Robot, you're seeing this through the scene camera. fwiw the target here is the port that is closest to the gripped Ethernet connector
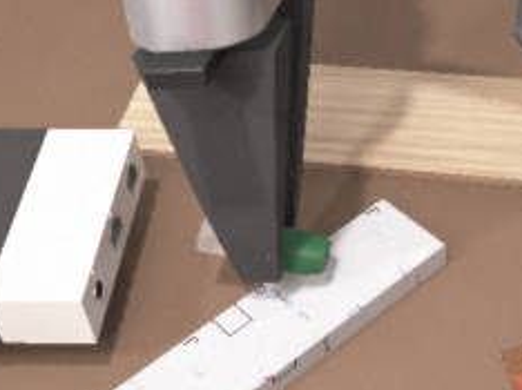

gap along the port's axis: 30.2 mm
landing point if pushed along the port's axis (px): [117, 234]
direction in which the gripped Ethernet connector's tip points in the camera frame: [-0.98, -0.17, 0.09]
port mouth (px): [116, 232]
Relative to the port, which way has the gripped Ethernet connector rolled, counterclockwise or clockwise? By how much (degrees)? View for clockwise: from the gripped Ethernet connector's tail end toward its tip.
Hard to tell from this view: probably between 43° clockwise and 12° clockwise. A closer look or another angle would help.
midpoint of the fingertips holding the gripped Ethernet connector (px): [270, 264]
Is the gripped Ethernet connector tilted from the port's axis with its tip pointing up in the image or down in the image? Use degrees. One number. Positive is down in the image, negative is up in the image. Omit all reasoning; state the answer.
-10
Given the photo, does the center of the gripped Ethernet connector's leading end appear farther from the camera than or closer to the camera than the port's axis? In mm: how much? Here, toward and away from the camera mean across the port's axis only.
Unclear from this view: probably between 8.0 mm closer and 3.0 mm farther. A closer look or another angle would help.
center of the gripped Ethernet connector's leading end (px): [202, 234]
